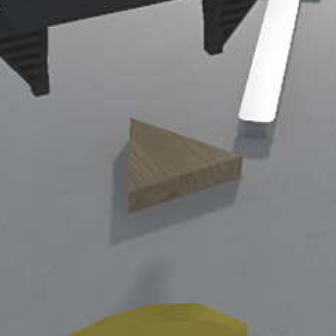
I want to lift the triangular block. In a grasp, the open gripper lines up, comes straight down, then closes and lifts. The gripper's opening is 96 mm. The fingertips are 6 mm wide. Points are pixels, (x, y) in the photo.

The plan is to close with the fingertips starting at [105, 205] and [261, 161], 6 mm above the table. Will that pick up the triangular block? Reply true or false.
true
